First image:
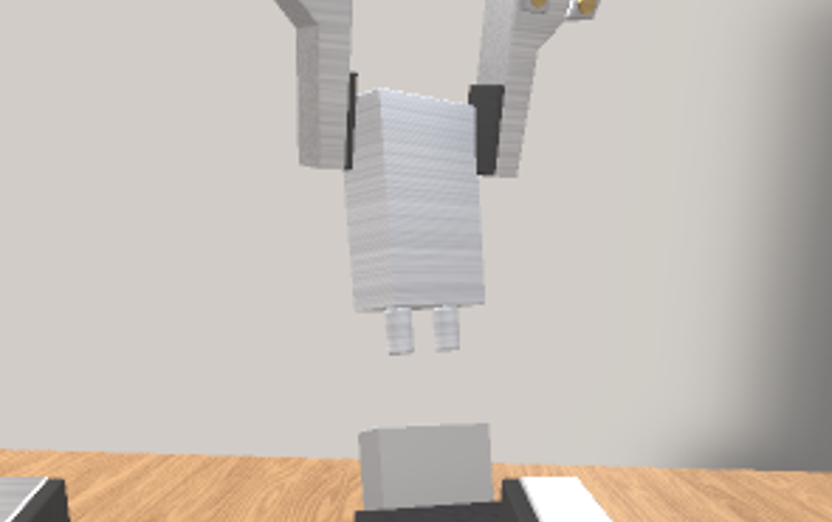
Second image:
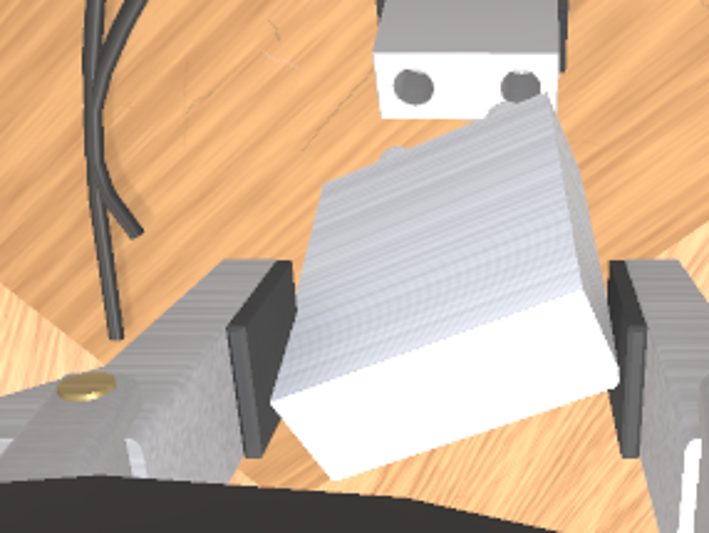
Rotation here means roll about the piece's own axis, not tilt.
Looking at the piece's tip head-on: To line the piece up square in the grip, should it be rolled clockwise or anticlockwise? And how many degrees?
Anticlockwise, 22.6°
